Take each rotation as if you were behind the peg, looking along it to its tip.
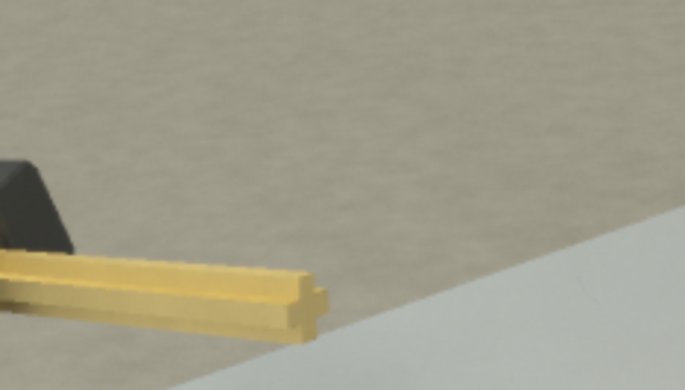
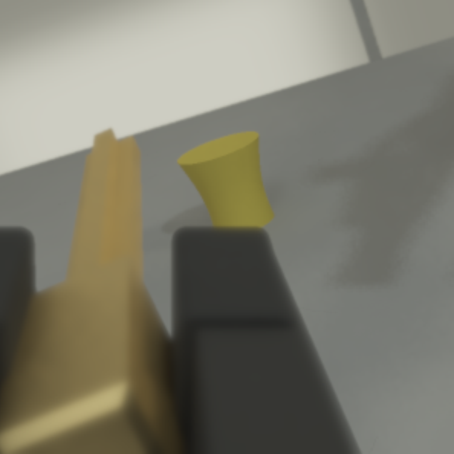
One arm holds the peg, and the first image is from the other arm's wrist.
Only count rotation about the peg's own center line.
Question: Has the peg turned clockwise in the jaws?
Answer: No
